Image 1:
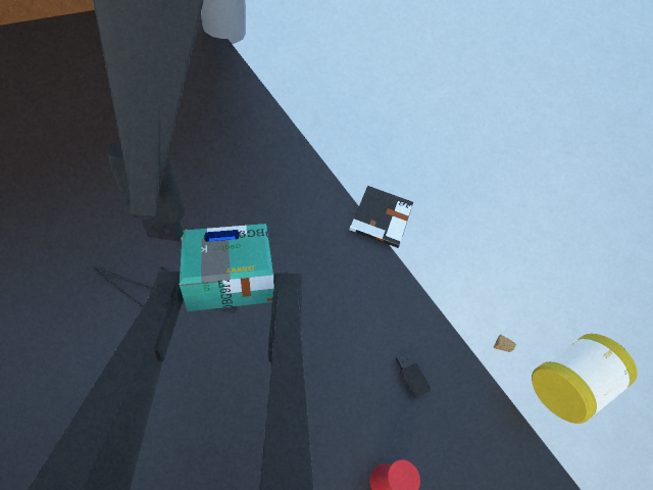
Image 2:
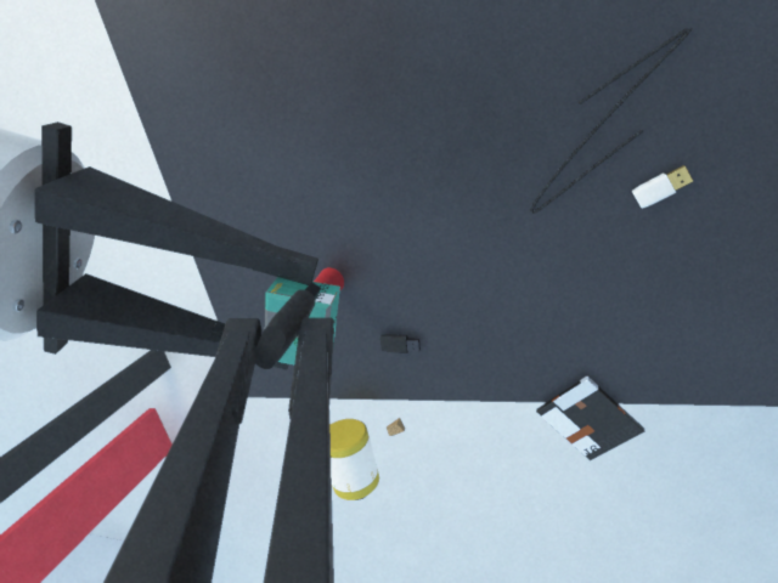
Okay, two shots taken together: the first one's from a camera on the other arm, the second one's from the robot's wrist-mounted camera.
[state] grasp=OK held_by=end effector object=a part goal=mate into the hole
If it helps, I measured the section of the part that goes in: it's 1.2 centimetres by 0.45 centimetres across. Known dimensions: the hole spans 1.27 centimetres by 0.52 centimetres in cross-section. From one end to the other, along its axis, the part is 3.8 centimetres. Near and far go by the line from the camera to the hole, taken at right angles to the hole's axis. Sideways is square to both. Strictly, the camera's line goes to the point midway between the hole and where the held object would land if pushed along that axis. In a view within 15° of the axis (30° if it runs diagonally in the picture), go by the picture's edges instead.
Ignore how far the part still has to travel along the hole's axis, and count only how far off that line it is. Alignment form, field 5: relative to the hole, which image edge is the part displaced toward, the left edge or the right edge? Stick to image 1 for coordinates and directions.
Left edge
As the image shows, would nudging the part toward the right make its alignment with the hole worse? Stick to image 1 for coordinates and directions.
No
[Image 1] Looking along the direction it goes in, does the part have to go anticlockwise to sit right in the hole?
Yes
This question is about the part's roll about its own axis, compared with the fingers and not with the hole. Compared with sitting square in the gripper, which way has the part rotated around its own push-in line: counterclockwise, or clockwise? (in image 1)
It has rotated clockwise, by 26 degrees.
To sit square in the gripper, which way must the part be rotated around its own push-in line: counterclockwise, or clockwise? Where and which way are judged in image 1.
It must be rotated counterclockwise, by 26 degrees.
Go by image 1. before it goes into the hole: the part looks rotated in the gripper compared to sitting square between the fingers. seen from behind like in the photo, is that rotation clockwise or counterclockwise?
clockwise
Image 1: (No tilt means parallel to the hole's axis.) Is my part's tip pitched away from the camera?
Yes.
